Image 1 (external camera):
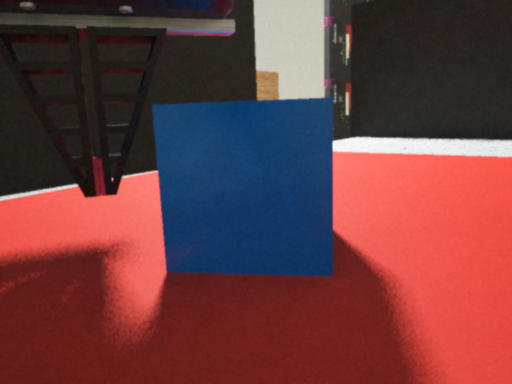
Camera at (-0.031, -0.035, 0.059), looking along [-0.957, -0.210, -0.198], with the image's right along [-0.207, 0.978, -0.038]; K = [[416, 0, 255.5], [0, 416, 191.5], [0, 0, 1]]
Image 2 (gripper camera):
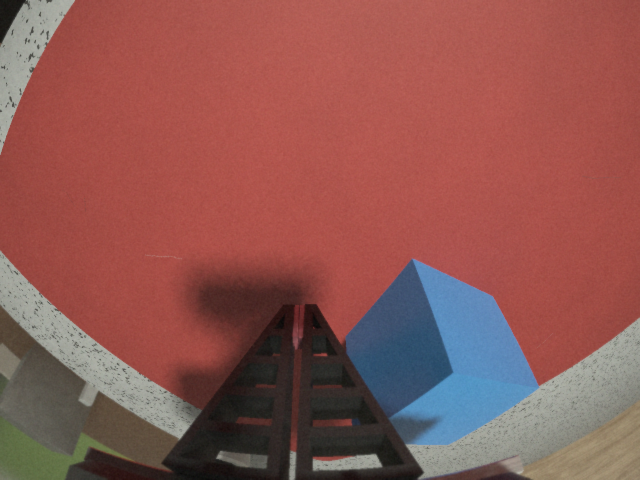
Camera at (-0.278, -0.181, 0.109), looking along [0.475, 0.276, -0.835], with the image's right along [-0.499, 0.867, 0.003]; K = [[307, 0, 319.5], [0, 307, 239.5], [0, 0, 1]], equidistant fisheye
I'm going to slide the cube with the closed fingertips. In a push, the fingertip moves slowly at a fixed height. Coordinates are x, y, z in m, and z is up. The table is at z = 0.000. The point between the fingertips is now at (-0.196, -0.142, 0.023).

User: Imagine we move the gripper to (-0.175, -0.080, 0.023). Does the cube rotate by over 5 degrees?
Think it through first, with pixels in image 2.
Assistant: The push goes from (300, 310) to (387, 372).
In image 2, it goes mostly right.
The center of mass is at (435, 363). Projected to the push's height, it's at (431, 351).
The push's line passes below the center of mass.
Pushing right, below the center of mass, turns it counterclockwise.
Answer: Yes.

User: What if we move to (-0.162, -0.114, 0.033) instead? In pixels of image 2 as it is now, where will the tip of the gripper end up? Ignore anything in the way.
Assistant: (319, 385)

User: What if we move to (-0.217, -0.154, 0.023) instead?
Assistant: (300, 262)
